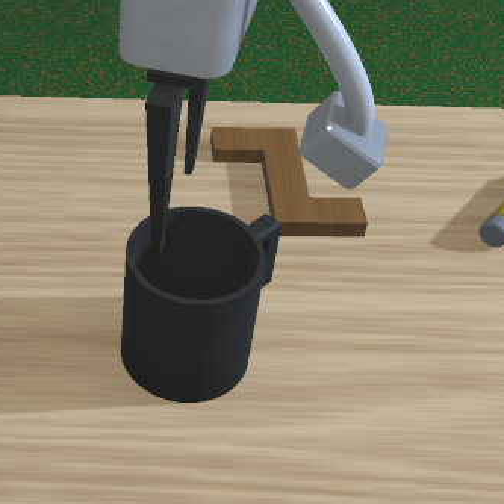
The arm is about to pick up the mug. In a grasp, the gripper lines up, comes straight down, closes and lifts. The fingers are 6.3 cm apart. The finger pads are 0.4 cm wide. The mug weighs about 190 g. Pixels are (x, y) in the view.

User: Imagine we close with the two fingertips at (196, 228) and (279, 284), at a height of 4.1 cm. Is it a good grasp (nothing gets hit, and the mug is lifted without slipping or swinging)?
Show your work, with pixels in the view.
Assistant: Way in: clear.
The fingers overlap it by 2.7 cm from their tips.
Width at the pads: 1.1 cm
Once gripped, the pads press on it about 5° from head-on.
Weight: about 190 g
Center of mass: (196, 306), 4.2 cm horizontally from the middle of where it's gripped
The pads can hold that.
Answer: Yes
